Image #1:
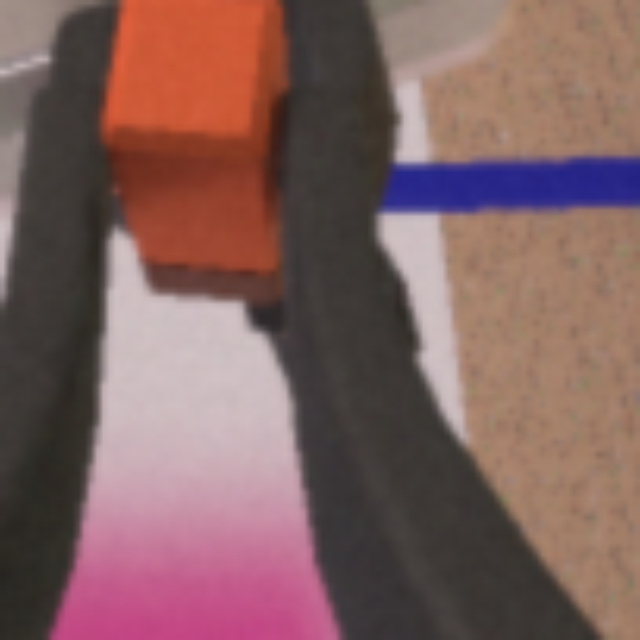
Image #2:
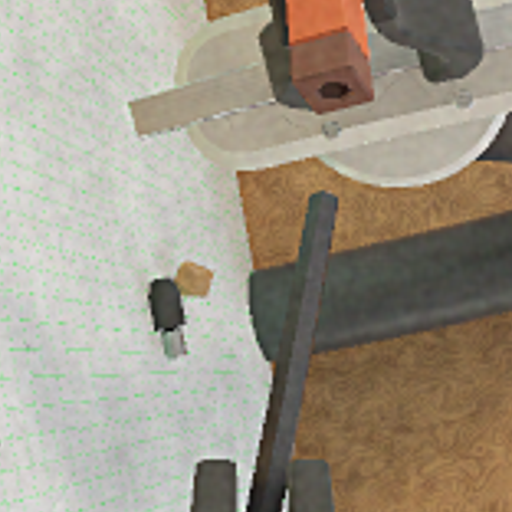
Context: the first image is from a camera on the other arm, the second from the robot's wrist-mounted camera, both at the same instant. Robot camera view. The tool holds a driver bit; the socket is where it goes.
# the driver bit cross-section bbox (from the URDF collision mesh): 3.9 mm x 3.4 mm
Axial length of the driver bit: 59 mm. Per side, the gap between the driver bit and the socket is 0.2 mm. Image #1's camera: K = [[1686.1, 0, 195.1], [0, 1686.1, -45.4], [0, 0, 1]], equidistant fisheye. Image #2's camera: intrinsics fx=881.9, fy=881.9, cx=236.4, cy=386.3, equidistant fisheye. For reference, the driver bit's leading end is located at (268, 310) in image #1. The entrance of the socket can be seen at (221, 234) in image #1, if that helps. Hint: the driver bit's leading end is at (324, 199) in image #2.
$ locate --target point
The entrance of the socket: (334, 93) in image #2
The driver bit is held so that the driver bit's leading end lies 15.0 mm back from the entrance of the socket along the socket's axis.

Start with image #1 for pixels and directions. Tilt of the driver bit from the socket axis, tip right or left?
Left
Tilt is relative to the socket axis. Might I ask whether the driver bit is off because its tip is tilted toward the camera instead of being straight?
Yes
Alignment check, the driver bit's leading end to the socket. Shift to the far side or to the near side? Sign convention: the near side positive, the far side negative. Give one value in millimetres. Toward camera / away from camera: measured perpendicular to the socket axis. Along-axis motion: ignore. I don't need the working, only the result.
-0.5
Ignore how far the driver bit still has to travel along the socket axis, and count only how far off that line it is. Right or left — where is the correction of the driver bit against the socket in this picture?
Left
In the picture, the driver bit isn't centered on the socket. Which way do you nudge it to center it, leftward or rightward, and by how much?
Leftward, 2.3 mm
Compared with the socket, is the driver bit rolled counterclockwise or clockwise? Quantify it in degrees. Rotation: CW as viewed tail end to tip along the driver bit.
19° clockwise
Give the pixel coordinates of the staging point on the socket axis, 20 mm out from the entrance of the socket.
(238, 329)
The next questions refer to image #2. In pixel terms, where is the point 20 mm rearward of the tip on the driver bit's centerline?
(297, 339)
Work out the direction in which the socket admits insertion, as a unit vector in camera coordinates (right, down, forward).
[-0.02, -0.96, 0.26]
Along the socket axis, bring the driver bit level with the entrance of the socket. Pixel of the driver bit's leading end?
(316, 97)
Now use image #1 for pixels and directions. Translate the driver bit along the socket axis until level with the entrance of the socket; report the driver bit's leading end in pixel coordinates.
(259, 236)
